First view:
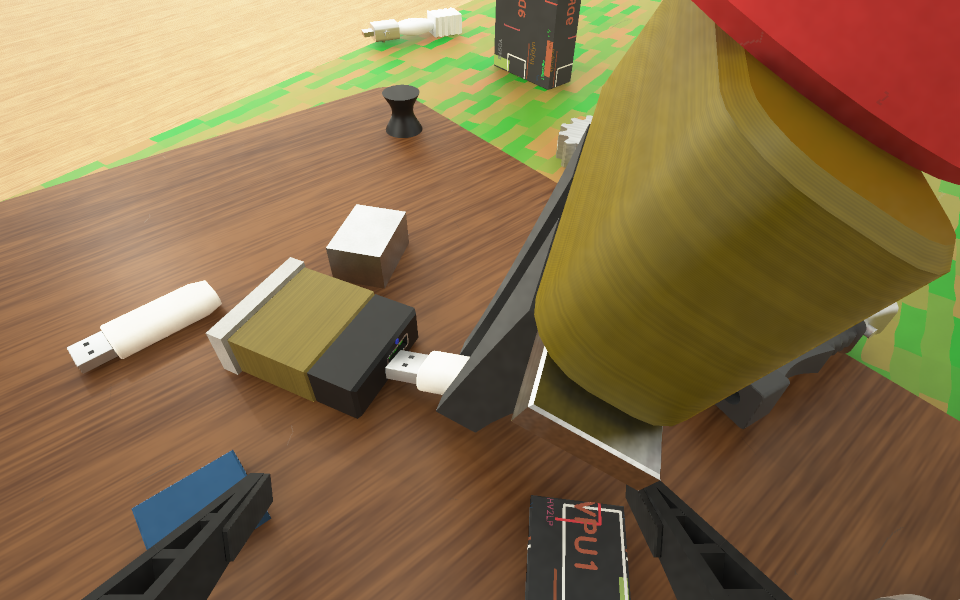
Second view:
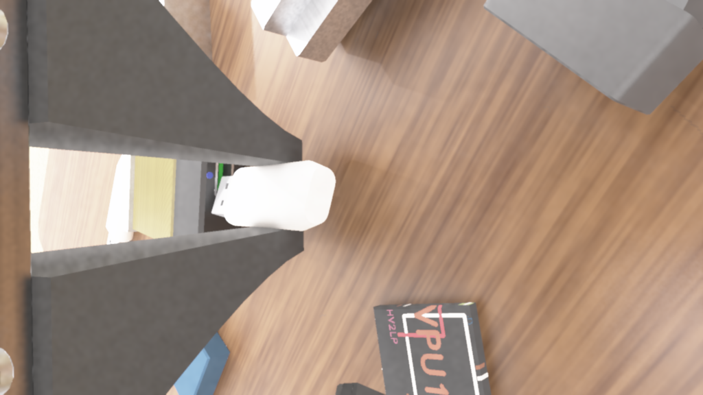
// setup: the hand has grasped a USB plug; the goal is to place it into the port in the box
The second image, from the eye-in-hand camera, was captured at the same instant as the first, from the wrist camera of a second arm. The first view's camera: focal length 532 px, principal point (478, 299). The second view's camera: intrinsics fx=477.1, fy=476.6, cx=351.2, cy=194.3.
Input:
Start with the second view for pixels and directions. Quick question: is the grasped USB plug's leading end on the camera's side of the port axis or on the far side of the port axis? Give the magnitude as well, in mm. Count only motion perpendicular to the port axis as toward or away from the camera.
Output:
0 mm
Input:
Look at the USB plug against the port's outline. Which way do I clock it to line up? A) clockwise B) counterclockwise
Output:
B
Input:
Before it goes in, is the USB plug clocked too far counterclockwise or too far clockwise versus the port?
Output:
clockwise
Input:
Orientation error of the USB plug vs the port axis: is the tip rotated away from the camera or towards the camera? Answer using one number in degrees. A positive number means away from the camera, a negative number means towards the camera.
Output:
7
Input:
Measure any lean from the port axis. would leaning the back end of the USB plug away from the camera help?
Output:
yes
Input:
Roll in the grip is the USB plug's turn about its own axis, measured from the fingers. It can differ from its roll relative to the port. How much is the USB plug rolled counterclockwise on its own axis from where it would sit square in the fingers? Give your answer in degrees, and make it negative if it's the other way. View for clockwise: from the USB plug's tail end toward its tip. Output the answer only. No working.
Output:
-18
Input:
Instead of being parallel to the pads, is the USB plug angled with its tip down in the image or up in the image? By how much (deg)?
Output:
0°
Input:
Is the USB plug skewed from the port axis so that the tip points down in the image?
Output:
Yes
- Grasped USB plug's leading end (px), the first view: (393, 363)
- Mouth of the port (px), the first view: (398, 350)
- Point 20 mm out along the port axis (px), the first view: (448, 370)
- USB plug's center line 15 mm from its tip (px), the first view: (434, 371)
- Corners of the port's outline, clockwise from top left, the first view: (406, 334), (407, 343), (389, 367), (388, 359)
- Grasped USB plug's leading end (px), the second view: (222, 196)
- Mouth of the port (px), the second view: (224, 175)
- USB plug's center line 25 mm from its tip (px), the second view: (263, 196)
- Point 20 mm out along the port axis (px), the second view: (261, 182)
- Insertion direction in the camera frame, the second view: [-0.71, -0.13, 0.69]
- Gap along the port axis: 2 mm
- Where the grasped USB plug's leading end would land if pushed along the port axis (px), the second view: (219, 195)
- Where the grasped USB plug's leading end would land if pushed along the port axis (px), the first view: (387, 361)
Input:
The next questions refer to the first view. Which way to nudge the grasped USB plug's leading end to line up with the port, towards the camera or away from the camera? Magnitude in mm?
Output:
5 mm away
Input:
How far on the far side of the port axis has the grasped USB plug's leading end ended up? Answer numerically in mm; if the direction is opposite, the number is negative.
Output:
-5
